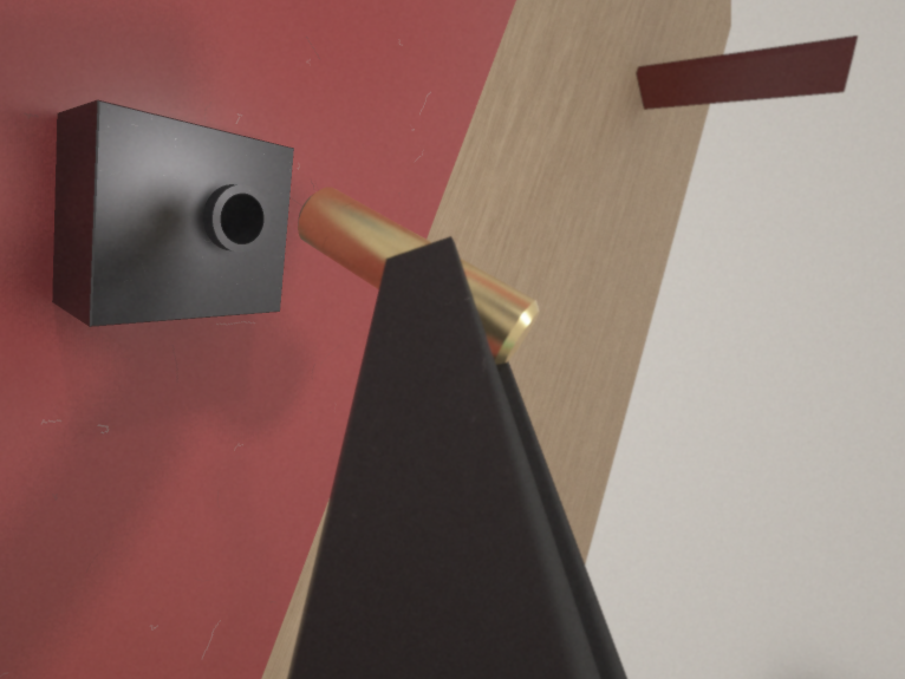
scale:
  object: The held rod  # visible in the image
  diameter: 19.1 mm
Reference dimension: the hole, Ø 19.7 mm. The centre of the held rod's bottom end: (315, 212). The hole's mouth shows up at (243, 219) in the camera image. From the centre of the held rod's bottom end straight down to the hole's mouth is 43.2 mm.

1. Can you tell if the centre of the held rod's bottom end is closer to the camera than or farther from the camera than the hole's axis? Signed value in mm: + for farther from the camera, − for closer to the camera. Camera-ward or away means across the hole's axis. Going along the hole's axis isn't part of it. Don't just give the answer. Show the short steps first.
Tip at (315, 212), hole at (243, 219)
Gap along the axis ≈ 43.2 mm
Pushed straight in, it lands at (239, 206)
Its miss has a component of 4.9 px closer to the camera
Scale that way ≈ 2.25 px/mm
Offset = 4.9 / 2.25 = 2.2 mm
So: -2.2

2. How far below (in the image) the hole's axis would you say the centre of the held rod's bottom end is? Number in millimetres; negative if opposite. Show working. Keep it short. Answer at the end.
Tip at (315, 212), hole at (243, 219)
Gap along the axis ≈ 43.2 mm
Pushed straight in, it lands at (239, 206)
Its miss has a component of 12.1 px up in the image
Scale that way ≈ 2.64 px/mm
Offset = 12.1 / 2.64 = 4.6 mm
So: -4.6

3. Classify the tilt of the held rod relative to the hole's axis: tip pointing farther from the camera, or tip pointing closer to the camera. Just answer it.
closer
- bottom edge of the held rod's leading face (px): (306, 233)
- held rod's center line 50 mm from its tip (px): (449, 293)
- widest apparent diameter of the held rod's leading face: 48 px
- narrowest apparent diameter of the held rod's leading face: 26 px
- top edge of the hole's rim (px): (244, 193)
